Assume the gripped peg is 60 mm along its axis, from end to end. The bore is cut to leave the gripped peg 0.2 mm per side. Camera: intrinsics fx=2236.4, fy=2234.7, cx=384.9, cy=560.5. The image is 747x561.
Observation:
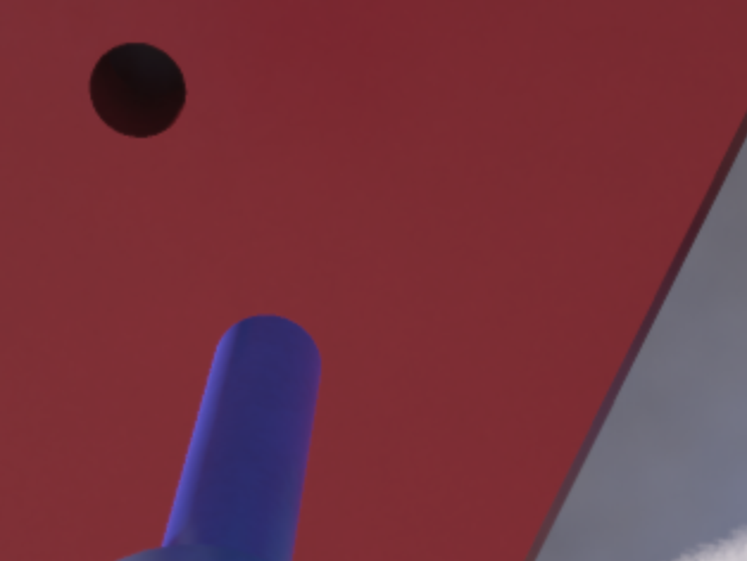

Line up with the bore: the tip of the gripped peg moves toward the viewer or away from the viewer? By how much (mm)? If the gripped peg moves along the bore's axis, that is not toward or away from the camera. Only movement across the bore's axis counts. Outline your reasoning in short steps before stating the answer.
Tip at (268, 360), bore at (137, 90)
Gap along the axis ≈ 30.8 mm
Pushed straight in, it lands at (291, 208)
Its miss has a component of 72.7 px away from the viewer
Scale that way ≈ 12.62 px/mm
Offset = 72.7 / 12.62 = 5.8 mm
Answer: Toward, 5.8 mm
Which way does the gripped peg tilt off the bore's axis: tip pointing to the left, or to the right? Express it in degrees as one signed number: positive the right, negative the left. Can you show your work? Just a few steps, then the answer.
Tip at (268, 360)
20 mm back along its center line: (241, 486)
If it were straight, that would be at (249, 494)
The difference has a component of 9.4 px to the left
At about 17.53 px/mm, that's 9.4 / 17.53 = 0.5 mm
Its tail end leans asin(0.5 / 20) = 1° that way, so its tip points to the right
Answer: +1
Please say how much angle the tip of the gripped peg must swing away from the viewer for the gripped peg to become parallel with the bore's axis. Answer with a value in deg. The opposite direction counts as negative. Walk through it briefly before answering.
Tip at (268, 360)
20 mm back along its center line: (241, 486)
If it were straight, that would be at (249, 494)
The difference has a component of 6.2 px toward the viewer
At about 15.75 px/mm, that's 6.2 / 15.75 = 0.4 mm
Its tail end leans asin(0.4 / 20) = 1° that way, so its tip points away from the viewer
Answer: -1
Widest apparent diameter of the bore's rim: 99 px
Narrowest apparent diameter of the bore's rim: 93 px
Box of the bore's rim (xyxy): [89, 42, 186, 137]
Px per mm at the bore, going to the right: 13.4
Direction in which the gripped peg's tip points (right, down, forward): [0.03, -0.44, 0.90]
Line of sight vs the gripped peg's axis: 21 deg
